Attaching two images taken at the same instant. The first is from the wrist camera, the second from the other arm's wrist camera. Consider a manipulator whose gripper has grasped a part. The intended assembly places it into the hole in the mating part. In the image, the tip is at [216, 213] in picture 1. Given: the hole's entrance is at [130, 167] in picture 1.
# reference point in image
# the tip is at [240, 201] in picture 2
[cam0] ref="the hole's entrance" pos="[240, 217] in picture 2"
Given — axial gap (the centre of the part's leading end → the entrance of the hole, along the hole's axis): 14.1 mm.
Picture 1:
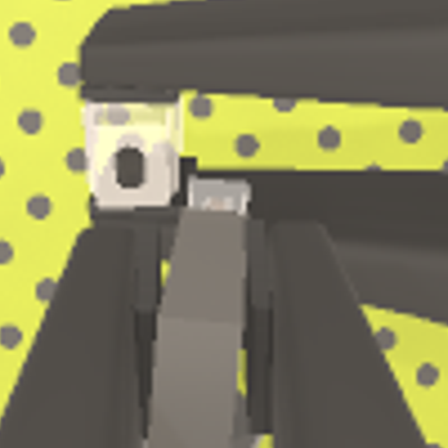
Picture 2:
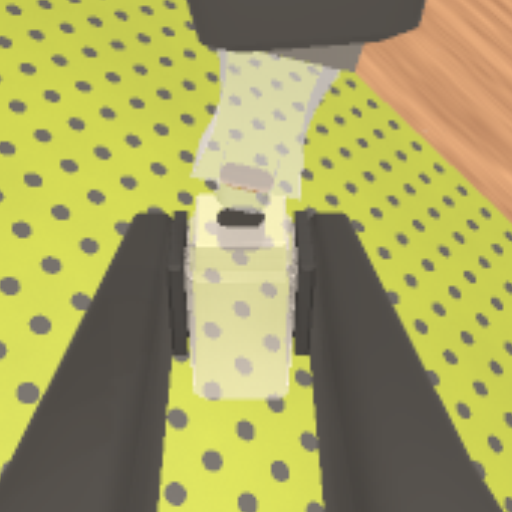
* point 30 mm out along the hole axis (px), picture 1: [118, 280]
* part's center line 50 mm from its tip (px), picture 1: [194, 387]
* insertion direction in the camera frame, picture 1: [-0.03, -0.49, 0.87]
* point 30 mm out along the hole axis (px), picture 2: [240, 27]
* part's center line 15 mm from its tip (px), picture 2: [268, 91]
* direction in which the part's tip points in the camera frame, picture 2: [-0.19, 0.75, 0.63]
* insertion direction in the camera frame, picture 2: [0.00, 0.73, 0.69]
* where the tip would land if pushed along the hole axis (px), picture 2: [240, 281]
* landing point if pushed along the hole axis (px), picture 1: [214, 166]
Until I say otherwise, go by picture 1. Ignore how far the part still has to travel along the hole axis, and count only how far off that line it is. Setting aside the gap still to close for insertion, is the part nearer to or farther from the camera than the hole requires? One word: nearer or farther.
nearer
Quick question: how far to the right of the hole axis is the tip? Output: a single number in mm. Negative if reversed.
+12
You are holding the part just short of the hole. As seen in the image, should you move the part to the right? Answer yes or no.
No
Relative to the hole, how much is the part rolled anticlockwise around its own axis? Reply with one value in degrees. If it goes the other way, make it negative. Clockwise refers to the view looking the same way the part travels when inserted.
-5.8
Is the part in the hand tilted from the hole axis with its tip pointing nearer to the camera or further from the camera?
further
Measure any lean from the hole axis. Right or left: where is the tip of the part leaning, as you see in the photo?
right
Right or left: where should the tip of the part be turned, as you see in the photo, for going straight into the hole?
left
